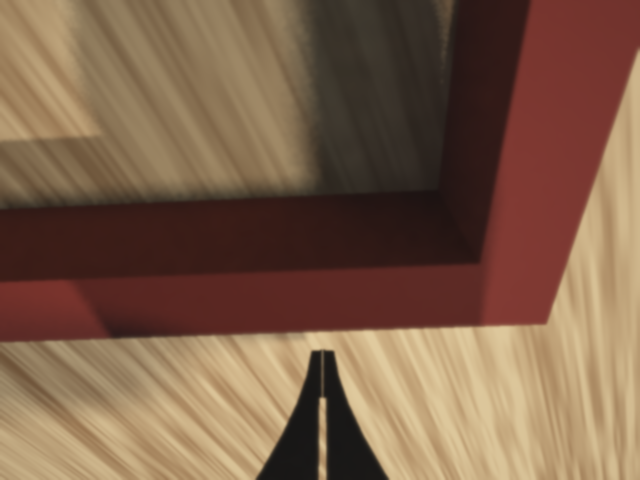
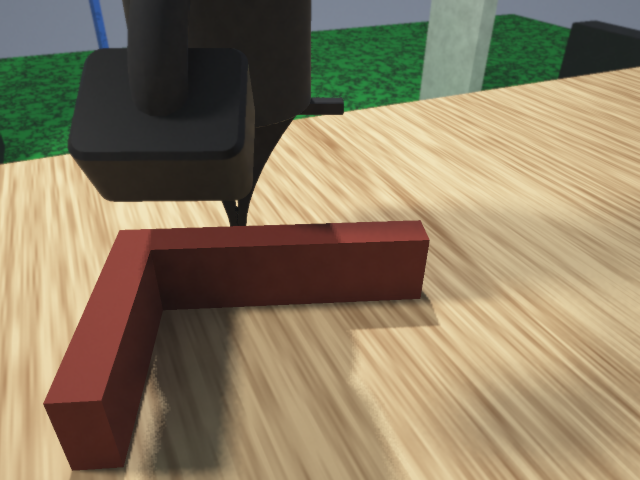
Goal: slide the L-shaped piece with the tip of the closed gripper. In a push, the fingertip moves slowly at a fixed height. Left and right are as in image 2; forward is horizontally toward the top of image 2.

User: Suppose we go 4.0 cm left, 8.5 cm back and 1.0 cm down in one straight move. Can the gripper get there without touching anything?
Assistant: No
